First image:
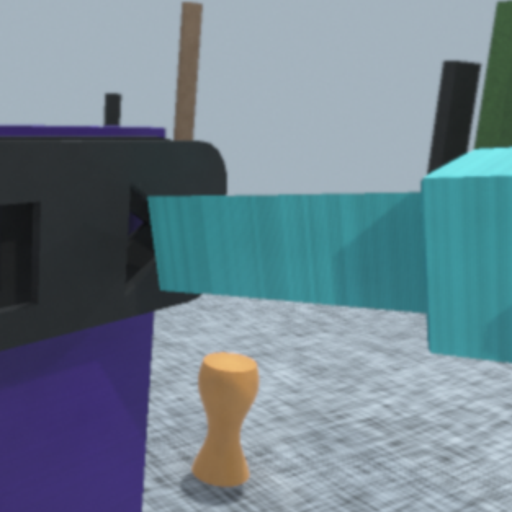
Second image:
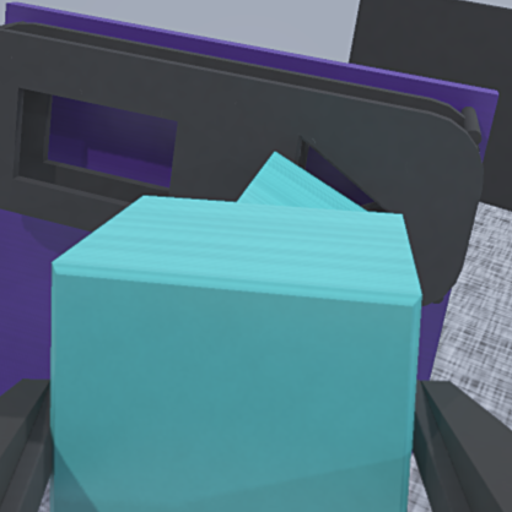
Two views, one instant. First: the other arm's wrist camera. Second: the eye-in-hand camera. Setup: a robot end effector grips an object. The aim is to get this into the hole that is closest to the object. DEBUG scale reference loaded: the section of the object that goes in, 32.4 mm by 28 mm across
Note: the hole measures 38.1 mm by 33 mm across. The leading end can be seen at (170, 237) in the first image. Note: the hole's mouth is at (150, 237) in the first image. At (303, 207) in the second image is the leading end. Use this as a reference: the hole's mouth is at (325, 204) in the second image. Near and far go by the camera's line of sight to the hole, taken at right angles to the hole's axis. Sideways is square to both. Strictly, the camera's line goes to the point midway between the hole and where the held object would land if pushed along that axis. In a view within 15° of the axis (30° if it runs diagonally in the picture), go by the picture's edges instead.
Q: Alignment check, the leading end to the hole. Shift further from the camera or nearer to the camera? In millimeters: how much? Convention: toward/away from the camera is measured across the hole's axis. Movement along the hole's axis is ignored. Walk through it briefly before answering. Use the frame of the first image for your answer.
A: The first image: leading end at (170, 237), hole at (150, 237)
The second image: leading end at (303, 207), hole at (325, 204)
Let g be the gap along the axis, d the offset away from the first image's camera, and s the offset downward in the first image
s ≈ -1.6 mm
In the first image it looks 6.7 mm out along the axis: 0.75 g + 0.66 d = 6.7
In the second image it looks -5.4 mm across the axis (right is positive): 1.0 d - 0.05 s = -5.4
Solving: g = 13.8 mm, d = -5.5 mm
=> Further, 5.5 mm
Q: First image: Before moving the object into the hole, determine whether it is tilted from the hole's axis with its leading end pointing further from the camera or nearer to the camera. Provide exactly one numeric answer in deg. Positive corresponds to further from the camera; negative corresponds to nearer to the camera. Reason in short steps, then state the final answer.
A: Leading end at (170, 237)
50 mm back along its center line: (304, 241)
If it were straight, that would be at (297, 265)
The difference has a component of 3.2 px further from the camera
At about 1.68 px/mm, that's 3.2 / 1.68 = 1.9 mm
Its back end leans asin(1.9 / 50) = 2° that way, so its leading end points nearer to the camera
=> -2
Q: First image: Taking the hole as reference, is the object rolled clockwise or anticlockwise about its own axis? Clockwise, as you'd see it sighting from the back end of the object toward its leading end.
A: Anticlockwise
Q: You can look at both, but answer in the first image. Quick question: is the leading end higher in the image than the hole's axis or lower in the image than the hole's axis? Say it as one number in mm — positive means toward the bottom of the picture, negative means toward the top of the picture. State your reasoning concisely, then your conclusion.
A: Leading end at (170, 237), hole at (150, 237)
Gap along the axis ≈ 13.8 mm
Pushed straight in, it lands at (141, 231)
Its miss has a component of 4.3 px toward the top of the picture
Scale that way ≈ 2.76 px/mm
Offset = 4.3 / 2.76 = 1.6 mm
=> -1.6
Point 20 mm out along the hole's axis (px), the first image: (193, 247)
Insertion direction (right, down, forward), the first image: [-0.71, -0.19, 0.68]
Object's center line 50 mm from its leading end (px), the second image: (287, 257)
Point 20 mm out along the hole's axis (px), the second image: (315, 228)
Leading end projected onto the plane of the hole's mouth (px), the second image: (311, 192)
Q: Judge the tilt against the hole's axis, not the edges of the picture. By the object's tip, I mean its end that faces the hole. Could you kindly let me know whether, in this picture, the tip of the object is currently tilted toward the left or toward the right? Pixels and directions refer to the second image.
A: The tip is tilted toward the left.
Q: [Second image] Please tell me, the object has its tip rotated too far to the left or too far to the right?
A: Too far to the left.
